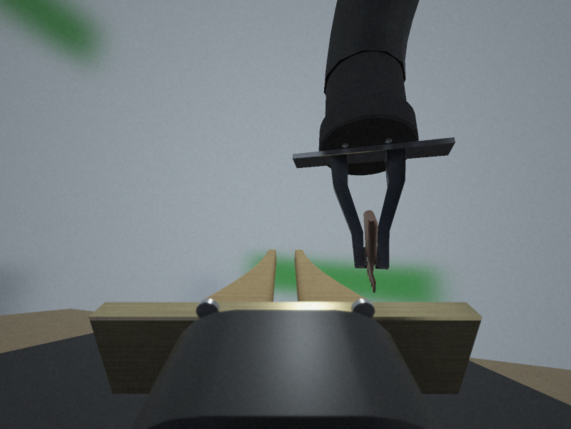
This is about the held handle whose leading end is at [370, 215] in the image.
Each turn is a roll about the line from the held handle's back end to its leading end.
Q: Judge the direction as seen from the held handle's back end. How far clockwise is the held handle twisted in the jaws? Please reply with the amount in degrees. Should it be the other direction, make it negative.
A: 15
